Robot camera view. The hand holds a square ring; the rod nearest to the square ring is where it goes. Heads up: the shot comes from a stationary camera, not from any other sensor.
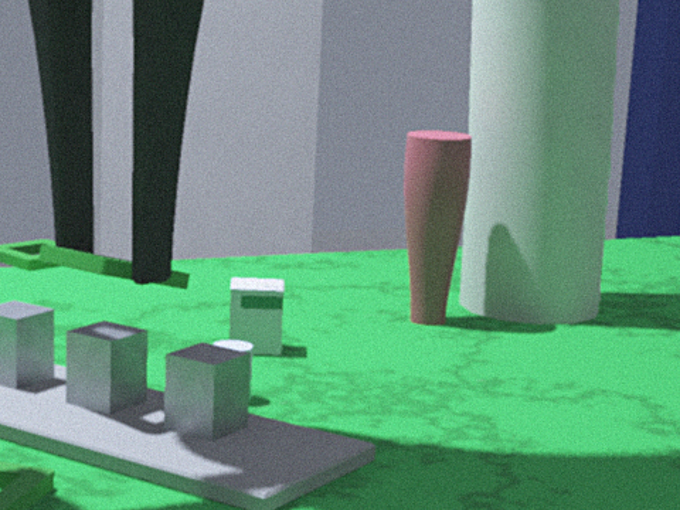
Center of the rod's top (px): (107, 330)
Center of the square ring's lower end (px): (112, 275)
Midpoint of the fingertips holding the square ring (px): (112, 271)
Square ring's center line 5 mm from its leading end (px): (115, 262)
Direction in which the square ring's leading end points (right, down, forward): [-0.19, 0.98, 0.04]
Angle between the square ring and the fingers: 15°
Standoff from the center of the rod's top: 21 mm
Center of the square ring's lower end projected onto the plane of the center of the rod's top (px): (112, 328)
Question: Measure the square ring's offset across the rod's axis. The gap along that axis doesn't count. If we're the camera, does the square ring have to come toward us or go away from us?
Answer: toward us
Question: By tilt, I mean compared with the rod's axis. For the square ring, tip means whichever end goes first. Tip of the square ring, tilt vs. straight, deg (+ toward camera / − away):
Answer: 11°
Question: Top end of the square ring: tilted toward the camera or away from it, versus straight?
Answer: Away
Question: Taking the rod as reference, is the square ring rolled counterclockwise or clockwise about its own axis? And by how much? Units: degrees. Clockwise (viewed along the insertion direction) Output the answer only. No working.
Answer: Clockwise, 13°
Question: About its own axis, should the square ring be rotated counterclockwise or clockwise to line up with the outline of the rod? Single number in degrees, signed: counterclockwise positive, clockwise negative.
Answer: 13
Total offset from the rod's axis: 4 mm
